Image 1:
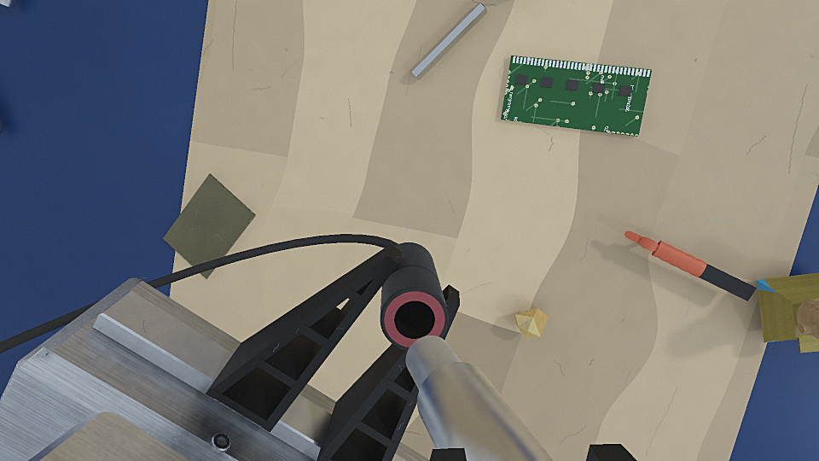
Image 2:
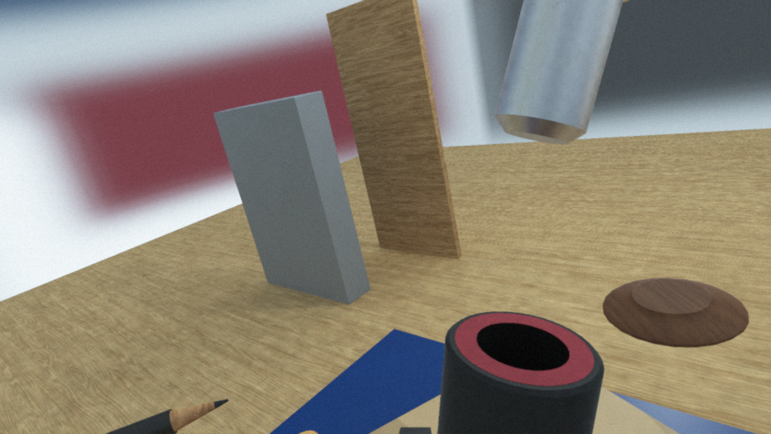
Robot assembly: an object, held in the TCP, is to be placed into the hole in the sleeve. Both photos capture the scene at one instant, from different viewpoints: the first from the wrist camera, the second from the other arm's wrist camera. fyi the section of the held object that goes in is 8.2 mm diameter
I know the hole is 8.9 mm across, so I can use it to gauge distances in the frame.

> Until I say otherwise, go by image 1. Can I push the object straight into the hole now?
Not yet. Tilt the object's back end 12.8° to the left, pivoting on its leading end. Move the object 1 mm to the left and 2 mm further from the camera. Then push it straight in.
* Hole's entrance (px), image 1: (414, 319)
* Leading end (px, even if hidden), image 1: (426, 354)
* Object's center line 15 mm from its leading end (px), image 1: (455, 400)
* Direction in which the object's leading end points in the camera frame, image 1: [-0.26, -0.22, 0.94]
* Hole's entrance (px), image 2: (521, 344)
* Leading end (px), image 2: (535, 137)
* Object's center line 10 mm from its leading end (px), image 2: (565, 27)
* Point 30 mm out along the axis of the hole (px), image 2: (565, 17)
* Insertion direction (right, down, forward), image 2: [-0.04, 0.96, 0.27]
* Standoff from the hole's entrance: 20 mm
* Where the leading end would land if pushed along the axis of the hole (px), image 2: (511, 332)
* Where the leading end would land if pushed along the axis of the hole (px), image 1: (419, 310)

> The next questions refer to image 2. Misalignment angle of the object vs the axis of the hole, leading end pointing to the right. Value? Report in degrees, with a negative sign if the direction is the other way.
-7.4

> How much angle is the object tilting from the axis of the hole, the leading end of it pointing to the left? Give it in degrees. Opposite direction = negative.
7.4
